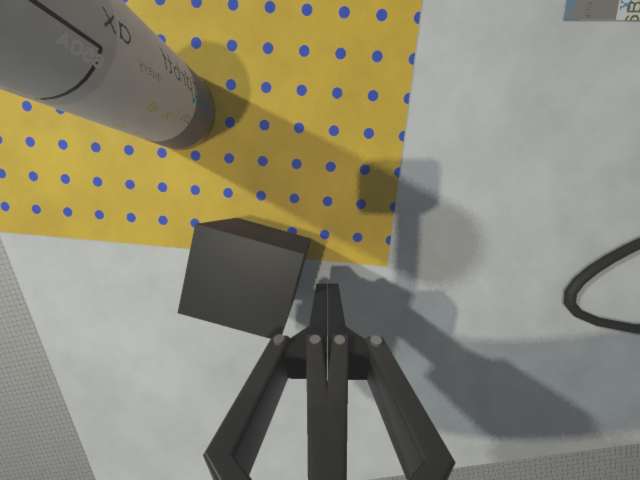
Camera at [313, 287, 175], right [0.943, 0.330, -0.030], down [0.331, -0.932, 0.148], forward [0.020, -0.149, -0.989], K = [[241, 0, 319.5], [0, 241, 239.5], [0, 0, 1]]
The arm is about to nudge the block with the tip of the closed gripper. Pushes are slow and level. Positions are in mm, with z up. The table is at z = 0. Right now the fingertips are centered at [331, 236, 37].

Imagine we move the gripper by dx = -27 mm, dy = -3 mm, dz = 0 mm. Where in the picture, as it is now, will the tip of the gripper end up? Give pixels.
[283, 286]

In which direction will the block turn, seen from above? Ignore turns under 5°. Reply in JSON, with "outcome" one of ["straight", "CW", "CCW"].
{"outcome": "straight"}

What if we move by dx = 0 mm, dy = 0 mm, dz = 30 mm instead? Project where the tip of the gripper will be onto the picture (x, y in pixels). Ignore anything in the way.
[327, 319]

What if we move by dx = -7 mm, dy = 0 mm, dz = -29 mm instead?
[318, 277]

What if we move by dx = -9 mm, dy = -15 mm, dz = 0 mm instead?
[305, 313]

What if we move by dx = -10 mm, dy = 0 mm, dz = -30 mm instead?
[314, 275]
